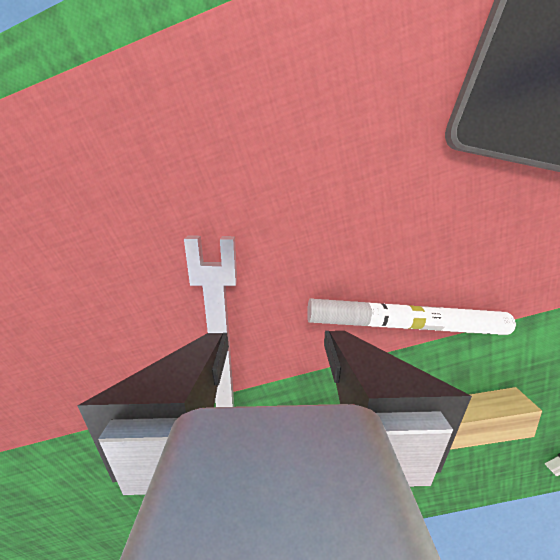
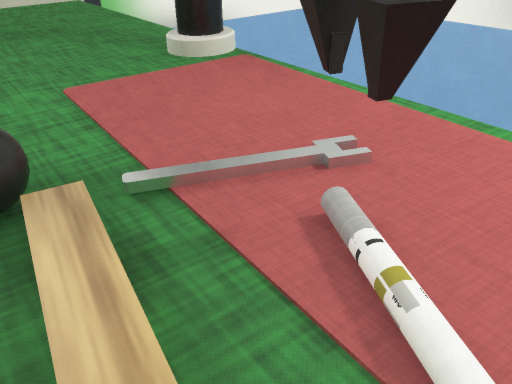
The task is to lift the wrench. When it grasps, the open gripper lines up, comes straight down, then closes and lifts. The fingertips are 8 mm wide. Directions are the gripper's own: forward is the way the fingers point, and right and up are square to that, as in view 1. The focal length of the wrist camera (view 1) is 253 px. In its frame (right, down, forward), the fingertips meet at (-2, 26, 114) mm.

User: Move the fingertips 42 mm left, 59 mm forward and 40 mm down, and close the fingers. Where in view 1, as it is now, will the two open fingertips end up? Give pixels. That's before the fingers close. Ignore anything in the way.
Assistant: (187, 336) and (247, 335)

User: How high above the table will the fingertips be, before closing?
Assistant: 5 mm

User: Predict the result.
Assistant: It's held firmly, and lifts cleanly.

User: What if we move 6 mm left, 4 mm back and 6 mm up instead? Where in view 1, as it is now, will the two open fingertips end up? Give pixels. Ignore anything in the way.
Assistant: (209, 333) and (311, 331)

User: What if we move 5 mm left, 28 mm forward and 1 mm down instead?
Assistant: (227, 309) and (305, 308)
